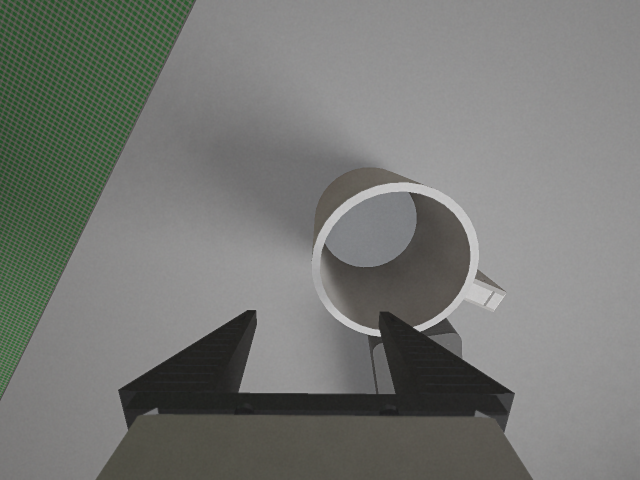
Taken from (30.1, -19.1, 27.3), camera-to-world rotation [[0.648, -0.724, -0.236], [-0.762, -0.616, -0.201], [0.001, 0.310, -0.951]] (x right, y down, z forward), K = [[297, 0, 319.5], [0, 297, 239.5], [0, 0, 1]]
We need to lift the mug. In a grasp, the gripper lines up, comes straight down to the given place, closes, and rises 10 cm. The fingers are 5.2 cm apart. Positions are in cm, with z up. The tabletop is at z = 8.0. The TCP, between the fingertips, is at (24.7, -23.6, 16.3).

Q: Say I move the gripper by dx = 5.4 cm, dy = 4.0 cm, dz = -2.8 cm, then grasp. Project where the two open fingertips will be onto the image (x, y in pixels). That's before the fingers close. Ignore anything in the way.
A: (270, 150) and (387, 152)

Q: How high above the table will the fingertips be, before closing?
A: 5.5 cm

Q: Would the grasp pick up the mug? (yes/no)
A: no

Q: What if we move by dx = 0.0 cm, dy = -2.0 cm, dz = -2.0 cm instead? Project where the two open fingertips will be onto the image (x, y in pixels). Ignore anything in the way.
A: (296, 316) and (399, 317)

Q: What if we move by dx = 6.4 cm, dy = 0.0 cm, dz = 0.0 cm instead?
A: (359, 203) and (498, 204)

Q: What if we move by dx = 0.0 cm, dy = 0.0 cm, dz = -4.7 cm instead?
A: (273, 272) and (363, 272)

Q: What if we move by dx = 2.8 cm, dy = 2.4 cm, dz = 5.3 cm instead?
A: (195, 306) and (434, 308)

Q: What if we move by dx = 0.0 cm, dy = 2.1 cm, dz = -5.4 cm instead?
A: (245, 244) and (334, 245)

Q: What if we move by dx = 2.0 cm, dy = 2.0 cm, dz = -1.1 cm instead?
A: (251, 245) and (372, 247)

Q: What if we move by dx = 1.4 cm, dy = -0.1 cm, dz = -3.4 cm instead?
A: (287, 264) and (386, 265)

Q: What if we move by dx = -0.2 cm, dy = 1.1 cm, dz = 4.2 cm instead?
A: (191, 380) and (373, 382)
